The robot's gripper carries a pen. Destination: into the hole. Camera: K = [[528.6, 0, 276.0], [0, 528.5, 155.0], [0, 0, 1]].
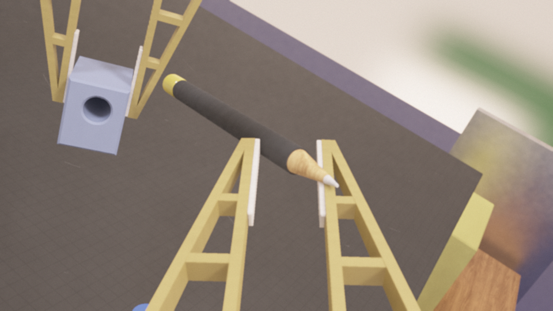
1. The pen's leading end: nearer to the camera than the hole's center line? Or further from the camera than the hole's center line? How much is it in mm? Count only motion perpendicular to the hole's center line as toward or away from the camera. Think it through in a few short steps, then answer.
Leading end at (171, 83), hole at (96, 110)
Gap along the axis ≈ 2.0 mm
Pushed straight in, it lands at (171, 82)
Its miss has a component of 37.7 px nearer to the camera
Scale that way ≈ 2.1 px/mm
Offset = 37.7 / 2.1 = 18.0 mm
Answer: Nearer, 18.0 mm
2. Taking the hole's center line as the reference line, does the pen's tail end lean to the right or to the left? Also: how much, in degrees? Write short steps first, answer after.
Leading end at (171, 83)
50 mm back along its center line: (223, 115)
If it were straight, that would be at (175, 123)
The difference has a component of 47.5 px to the right
At about 2.69 px/mm, that's 47.5 / 2.69 = 17.7 mm
Its tail end leans asin(17.7 / 50) = 21° that way, so its leading end points to the left
Answer: Right, 21°
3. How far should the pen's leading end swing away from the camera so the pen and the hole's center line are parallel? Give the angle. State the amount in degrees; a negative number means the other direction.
-5
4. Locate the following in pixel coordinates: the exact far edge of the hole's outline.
(95, 123)
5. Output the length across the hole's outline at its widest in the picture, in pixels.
28 px
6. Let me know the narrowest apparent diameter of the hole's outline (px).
25 px
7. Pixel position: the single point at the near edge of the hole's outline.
(97, 97)
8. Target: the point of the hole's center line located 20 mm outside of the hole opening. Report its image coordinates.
(92, 126)
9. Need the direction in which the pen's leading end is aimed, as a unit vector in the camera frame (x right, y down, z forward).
[-0.55, -0.35, 0.76]
